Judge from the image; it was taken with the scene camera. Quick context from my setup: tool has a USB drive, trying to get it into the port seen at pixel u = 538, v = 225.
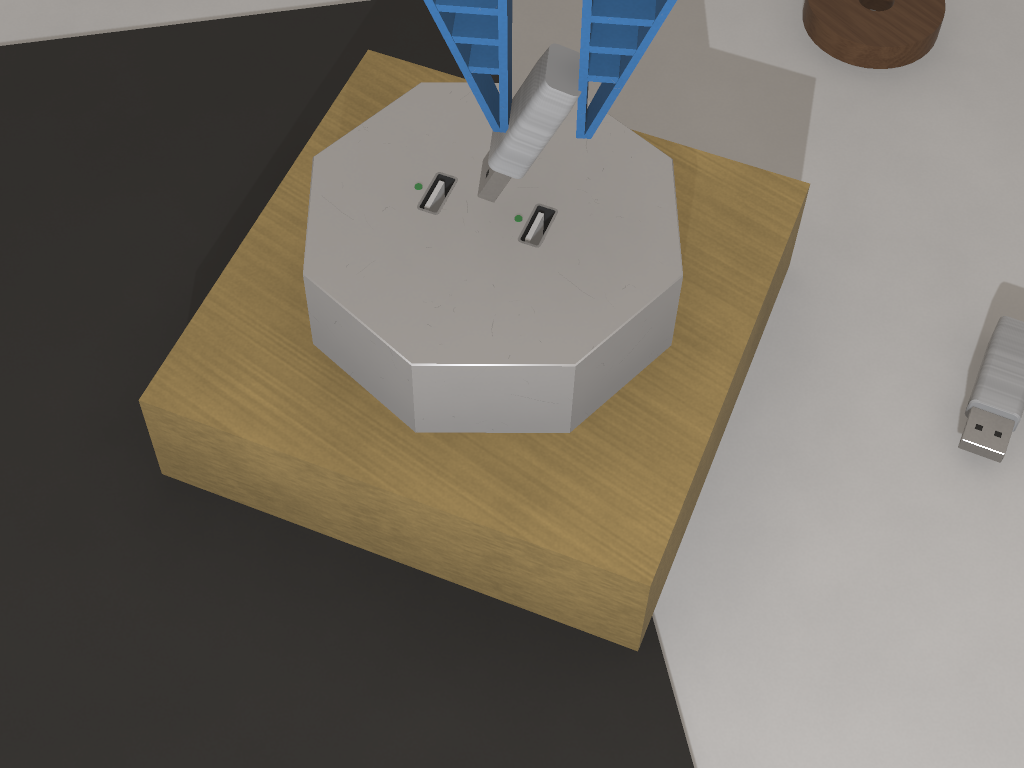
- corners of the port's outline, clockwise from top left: (538, 205), (556, 210), (537, 246), (519, 240)
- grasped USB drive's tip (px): (488, 181)
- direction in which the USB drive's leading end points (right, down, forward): [-0.40, 0.45, 0.80]
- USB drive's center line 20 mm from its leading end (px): (521, 133)
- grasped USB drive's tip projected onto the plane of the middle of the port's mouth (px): (488, 210)
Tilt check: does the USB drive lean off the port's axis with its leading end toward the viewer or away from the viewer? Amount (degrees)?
4° away
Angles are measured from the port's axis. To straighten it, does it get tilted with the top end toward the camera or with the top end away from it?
Top away
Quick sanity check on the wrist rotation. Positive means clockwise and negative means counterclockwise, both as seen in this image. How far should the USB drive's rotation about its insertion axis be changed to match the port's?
16°
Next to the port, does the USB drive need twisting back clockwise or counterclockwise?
clockwise
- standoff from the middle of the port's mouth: 11 mm
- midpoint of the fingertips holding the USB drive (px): (543, 122)
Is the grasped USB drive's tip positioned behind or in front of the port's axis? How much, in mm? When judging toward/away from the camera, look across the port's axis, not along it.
4 mm behind
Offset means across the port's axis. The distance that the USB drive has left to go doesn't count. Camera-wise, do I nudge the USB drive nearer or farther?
nearer
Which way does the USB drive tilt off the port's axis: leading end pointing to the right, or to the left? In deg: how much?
22° left
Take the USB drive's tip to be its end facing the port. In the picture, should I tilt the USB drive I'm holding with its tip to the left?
No
